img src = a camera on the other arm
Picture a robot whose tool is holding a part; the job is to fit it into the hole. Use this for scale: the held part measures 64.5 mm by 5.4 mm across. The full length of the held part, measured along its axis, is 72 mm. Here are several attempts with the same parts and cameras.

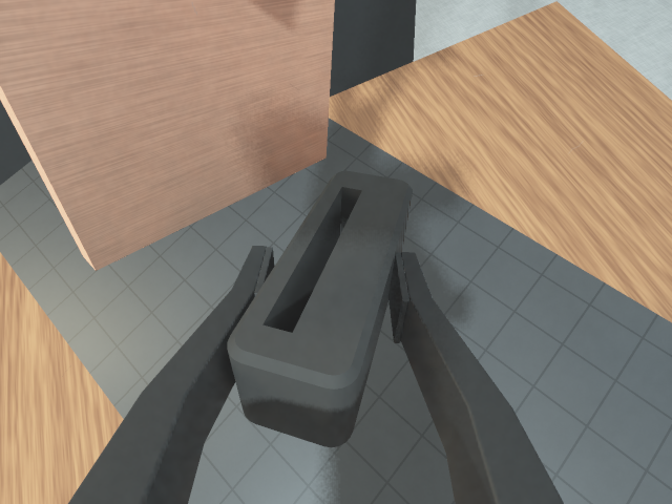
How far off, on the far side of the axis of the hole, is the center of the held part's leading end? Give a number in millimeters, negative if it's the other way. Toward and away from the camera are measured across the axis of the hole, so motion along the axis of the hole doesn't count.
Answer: -5
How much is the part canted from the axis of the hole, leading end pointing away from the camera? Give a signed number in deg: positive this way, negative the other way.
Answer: 4
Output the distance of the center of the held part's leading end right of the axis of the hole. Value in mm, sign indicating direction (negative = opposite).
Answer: -24
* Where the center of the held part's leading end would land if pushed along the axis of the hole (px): (238, 262)

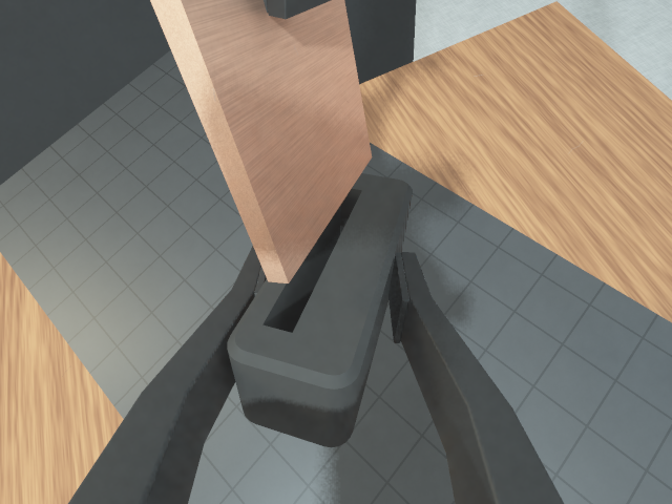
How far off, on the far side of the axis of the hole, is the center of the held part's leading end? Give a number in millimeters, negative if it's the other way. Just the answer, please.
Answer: 2
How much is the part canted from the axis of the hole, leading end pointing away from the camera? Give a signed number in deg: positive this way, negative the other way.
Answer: -5
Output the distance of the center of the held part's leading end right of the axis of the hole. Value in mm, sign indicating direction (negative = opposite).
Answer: 2
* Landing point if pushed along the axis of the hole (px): (330, 238)
